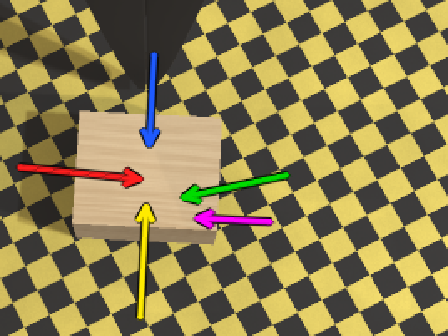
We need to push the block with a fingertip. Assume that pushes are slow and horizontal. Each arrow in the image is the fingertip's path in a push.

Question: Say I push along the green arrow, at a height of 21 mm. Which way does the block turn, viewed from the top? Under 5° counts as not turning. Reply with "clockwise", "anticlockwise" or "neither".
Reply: clockwise
